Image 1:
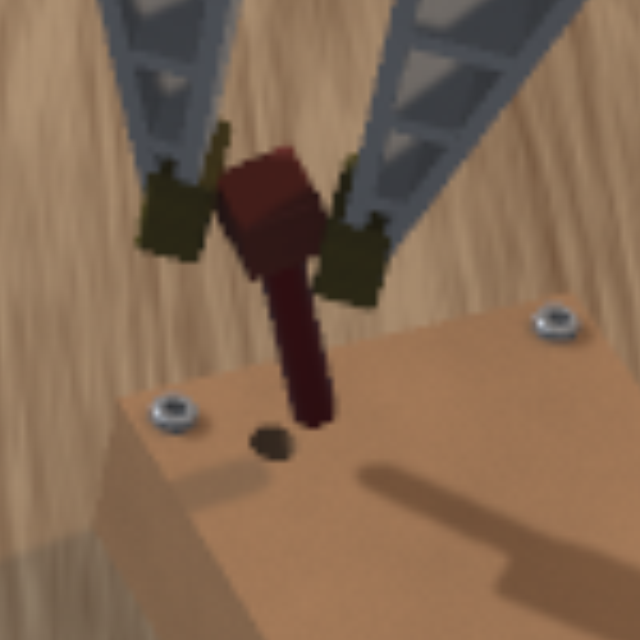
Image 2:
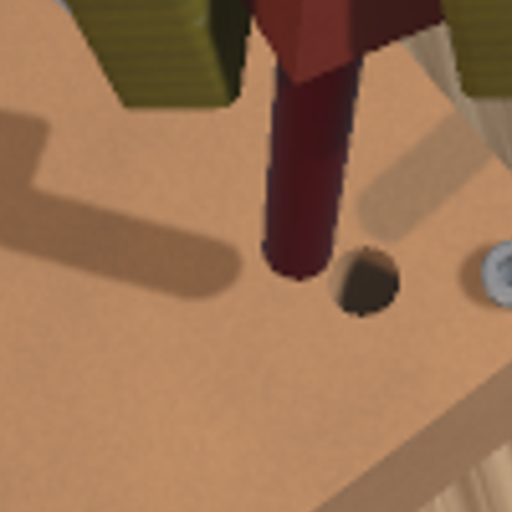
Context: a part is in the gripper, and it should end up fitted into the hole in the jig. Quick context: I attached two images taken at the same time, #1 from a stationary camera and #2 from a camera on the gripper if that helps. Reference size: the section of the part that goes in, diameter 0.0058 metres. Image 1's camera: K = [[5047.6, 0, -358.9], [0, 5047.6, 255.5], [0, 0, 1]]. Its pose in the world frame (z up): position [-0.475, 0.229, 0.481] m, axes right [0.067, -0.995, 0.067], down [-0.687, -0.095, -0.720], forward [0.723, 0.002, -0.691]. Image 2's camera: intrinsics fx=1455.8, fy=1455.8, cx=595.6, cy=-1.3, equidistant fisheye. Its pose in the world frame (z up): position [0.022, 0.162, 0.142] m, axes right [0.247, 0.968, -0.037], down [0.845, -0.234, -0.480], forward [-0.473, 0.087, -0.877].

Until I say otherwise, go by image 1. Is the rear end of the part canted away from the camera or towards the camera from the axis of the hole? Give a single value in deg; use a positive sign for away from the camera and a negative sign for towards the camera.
-9.3

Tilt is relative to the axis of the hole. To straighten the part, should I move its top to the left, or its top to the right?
Top to the right

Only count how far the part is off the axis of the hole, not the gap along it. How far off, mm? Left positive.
-4 mm

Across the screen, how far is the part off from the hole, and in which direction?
4 mm to the right
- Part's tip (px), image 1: [314, 410]
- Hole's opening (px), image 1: [274, 443]
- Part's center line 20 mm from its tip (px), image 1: [292, 310]
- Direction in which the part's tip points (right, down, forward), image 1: [0.24, 0.64, 0.73]
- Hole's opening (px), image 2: [363, 281]
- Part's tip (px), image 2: [297, 248]
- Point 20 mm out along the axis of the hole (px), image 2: [314, 198]
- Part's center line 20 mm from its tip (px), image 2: [312, 114]
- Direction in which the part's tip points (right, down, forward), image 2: [-0.22, 0.61, 0.76]
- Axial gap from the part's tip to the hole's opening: 0.8 cm
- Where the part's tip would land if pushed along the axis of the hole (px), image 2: [317, 278]
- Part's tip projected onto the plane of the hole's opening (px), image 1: [304, 453]

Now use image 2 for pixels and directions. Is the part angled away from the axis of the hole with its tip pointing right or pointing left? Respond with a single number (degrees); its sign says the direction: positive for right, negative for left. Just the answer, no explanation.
-15.0
